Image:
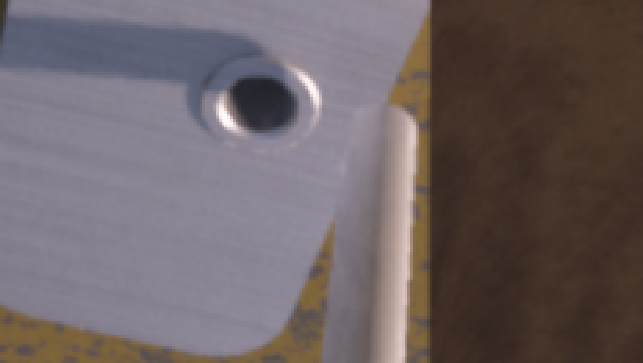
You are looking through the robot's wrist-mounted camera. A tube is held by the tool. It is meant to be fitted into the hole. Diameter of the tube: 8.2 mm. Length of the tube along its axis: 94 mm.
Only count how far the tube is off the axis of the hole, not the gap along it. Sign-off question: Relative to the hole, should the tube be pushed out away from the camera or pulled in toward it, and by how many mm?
Out away from the camera, 4.2 mm
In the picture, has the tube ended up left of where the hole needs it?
No
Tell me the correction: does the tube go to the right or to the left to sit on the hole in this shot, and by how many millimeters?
To the left, 14.7 millimeters
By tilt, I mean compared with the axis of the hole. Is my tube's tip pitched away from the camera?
No.
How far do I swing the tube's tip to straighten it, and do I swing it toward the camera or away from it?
4°, away from the camera
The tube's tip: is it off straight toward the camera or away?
Toward, by 4°.
